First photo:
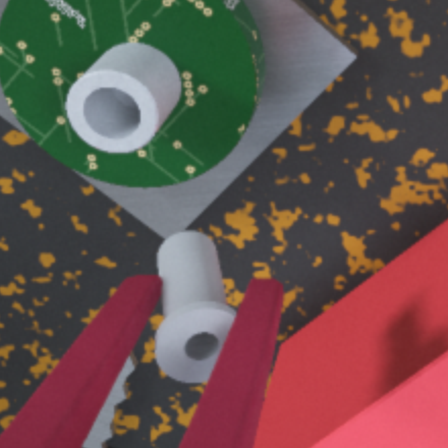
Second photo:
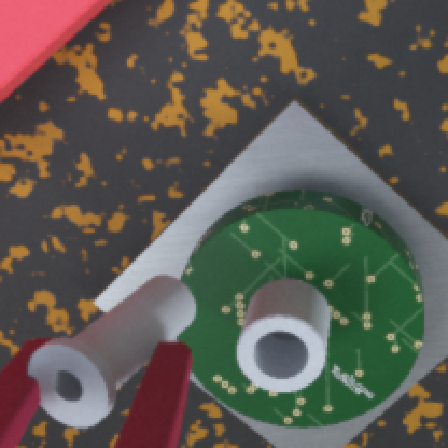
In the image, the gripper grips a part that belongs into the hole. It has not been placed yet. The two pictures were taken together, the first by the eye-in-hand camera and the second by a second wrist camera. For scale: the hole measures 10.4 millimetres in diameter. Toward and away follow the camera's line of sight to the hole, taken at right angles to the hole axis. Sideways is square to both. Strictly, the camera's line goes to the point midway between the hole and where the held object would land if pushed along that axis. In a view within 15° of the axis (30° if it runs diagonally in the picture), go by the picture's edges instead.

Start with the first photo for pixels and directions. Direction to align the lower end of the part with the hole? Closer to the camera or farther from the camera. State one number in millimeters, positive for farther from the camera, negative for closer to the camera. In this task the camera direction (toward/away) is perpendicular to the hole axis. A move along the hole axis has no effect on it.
-7
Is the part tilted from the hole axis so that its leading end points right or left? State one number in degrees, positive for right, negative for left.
-16
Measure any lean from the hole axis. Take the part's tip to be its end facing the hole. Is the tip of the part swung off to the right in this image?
No.
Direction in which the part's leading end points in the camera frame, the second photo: [0.33, -0.32, 0.89]
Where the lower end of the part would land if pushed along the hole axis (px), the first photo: (210, 209)
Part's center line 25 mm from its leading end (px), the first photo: (200, 339)
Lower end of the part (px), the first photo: (187, 255)
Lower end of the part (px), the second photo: (169, 302)
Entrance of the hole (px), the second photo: (280, 355)
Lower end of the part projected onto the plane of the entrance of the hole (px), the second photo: (188, 258)
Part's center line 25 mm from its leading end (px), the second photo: (75, 380)
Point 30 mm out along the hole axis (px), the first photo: (44, 192)
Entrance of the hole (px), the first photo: (111, 113)
